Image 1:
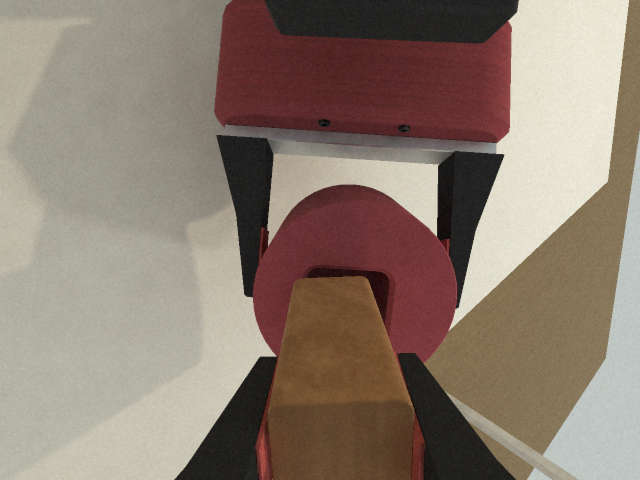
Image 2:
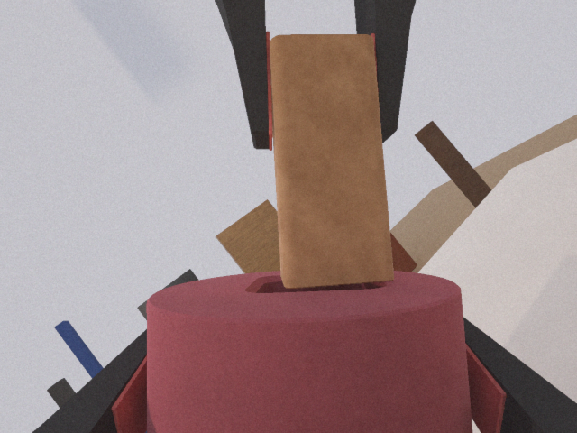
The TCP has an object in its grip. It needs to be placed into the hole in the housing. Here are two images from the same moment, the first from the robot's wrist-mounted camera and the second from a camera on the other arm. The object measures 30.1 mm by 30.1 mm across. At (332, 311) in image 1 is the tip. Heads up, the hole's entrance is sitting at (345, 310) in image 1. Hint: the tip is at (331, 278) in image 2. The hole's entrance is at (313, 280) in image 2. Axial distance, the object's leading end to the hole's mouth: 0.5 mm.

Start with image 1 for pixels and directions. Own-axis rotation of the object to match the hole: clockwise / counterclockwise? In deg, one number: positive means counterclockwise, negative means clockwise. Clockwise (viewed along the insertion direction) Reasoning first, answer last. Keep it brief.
Across its tip, its midline runs from (294, 313) to (369, 310)
Matched to the hole, that would run from (294, 309) to (369, 313)
So it's rolled about 6° counterclockwise
=> -6
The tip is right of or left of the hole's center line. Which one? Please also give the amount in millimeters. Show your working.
Tip at (332, 311), hole at (345, 310)
Gap along the axis ≈ 0.5 mm
Pushed straight in, it lands at (332, 311)
Its miss has a component of 13.8 px left
Scale that way ≈ 2.46 px/mm
Offset = 13.8 / 2.46 = 5.6 mm
=> left, 5.6 mm
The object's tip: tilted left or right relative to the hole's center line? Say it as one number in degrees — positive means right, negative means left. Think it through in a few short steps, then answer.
Tip at (332, 311)
50 mm back along its center line: (338, 399)
If it were straight, that would be at (334, 399)
The difference has a component of 4.0 px right
At about 3.78 px/mm, that's 4.0 / 3.78 = 1.1 mm
Its tail end leans asin(1.1 / 50) = 1° that way, so its tip points left
=> -1
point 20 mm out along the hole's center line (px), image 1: (348, 336)
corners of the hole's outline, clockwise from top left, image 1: (306, 268), (391, 274), (382, 349), (302, 344)
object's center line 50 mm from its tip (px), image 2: (320, 120)
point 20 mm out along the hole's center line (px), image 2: (310, 215)
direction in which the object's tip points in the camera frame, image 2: [0.06, 0.99, -0.08]
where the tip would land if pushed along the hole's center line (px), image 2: (331, 279)
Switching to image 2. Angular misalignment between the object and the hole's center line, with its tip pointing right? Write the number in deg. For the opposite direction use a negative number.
1
